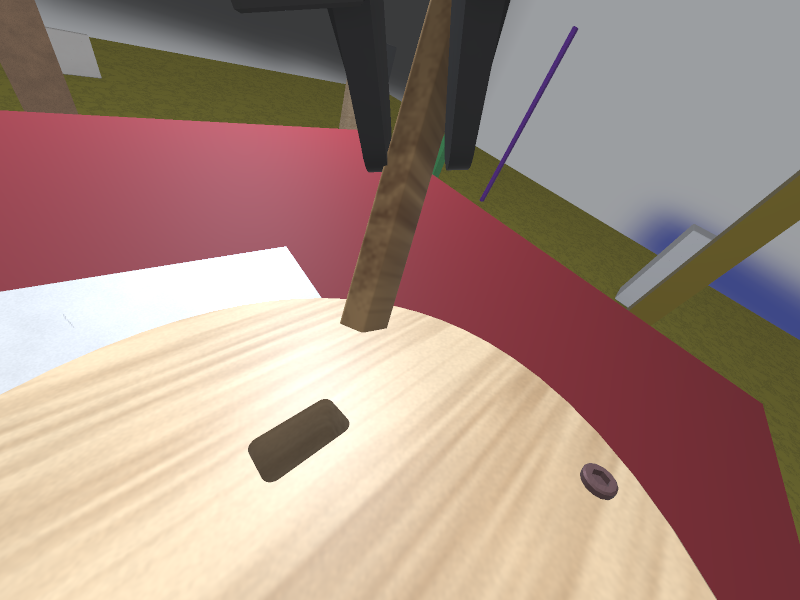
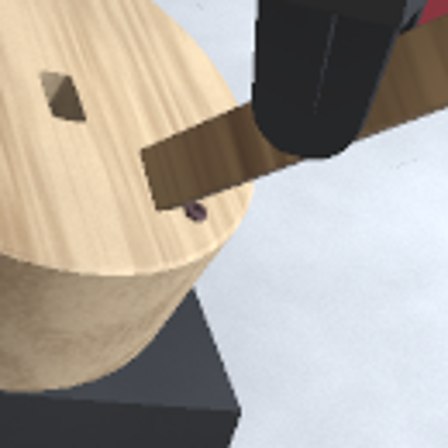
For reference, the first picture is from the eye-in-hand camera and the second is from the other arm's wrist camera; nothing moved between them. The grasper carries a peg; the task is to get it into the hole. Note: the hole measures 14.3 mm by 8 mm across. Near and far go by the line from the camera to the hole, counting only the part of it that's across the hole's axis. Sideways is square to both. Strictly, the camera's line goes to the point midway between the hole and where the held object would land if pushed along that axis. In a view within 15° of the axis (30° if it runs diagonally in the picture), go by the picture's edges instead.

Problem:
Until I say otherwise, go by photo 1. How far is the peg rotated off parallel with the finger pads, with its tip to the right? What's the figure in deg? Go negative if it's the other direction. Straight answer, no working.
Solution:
-17
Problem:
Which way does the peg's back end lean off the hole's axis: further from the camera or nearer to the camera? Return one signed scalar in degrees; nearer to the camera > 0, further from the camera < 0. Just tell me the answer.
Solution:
-21
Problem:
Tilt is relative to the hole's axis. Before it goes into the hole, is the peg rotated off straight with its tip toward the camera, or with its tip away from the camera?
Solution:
It's rotated with its tip toward the camera.
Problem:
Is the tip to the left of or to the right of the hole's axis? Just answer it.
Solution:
Right
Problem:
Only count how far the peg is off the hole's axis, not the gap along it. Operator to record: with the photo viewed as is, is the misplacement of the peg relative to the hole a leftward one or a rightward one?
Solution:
Rightward
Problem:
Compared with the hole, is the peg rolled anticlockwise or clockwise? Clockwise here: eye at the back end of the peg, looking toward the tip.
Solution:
Anticlockwise
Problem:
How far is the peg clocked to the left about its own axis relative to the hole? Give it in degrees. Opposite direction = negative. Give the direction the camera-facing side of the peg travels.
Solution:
-17
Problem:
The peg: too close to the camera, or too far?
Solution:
Too far
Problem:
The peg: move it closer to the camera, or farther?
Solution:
Closer
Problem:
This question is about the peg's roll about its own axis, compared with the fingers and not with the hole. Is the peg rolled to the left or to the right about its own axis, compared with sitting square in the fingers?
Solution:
Left
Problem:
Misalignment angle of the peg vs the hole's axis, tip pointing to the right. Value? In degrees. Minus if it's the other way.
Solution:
-17
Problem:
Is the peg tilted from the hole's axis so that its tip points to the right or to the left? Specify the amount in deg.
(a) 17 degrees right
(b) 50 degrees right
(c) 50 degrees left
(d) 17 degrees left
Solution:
d
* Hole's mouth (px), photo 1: (301,434)
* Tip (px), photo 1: (364,325)
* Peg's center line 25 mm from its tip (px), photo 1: (394,221)
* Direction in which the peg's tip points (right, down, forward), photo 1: [-0.28, 0.96, 0.08]
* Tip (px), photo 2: (159,178)
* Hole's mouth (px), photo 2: (62,96)
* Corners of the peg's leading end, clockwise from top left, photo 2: (138,149), (162,146), (180,208), (156,212)
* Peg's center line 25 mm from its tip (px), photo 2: (249,142)
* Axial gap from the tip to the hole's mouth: 3 mm
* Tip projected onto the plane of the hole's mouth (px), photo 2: (152,188)
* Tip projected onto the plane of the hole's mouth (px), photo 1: (364,335)
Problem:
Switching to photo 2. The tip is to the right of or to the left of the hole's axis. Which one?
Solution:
Right
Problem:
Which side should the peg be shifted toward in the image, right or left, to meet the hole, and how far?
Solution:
Left, 25 mm
